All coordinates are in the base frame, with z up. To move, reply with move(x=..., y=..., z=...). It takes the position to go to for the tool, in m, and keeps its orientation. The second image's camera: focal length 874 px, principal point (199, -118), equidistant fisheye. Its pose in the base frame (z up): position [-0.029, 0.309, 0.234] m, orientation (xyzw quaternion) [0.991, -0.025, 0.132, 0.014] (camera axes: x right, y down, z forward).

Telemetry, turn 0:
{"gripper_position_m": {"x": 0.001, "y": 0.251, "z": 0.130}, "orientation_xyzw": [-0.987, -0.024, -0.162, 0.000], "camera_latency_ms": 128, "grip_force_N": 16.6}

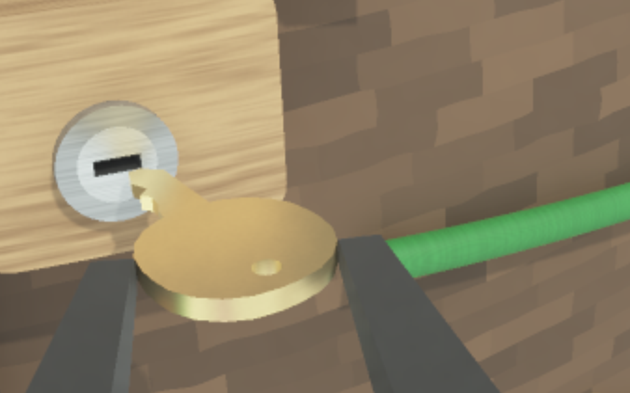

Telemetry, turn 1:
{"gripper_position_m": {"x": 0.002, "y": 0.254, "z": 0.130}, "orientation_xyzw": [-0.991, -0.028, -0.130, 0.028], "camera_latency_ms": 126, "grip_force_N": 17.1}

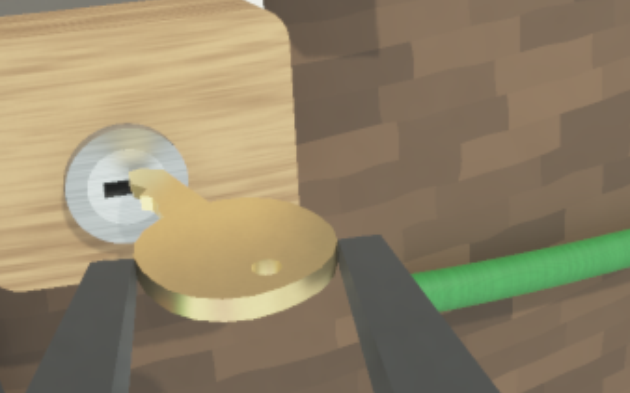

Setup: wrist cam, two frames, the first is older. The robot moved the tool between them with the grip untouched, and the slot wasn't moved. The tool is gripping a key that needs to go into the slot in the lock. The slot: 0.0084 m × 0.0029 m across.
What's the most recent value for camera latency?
126 ms
